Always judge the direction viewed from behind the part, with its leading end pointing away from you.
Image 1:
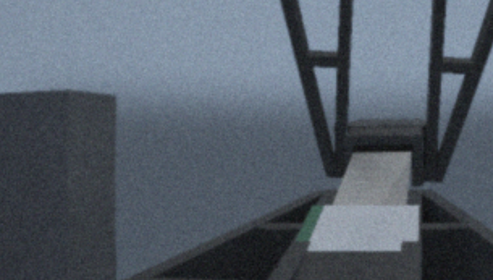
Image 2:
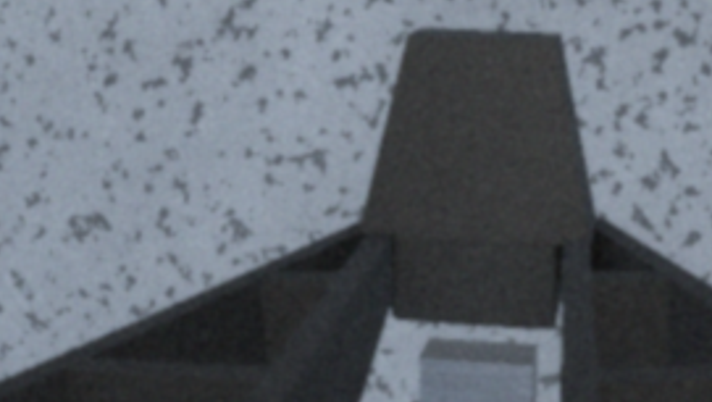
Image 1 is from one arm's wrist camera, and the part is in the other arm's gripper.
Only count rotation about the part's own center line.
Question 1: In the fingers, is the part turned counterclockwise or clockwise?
clockwise

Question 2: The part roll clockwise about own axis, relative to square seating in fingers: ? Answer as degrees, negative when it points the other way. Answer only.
4
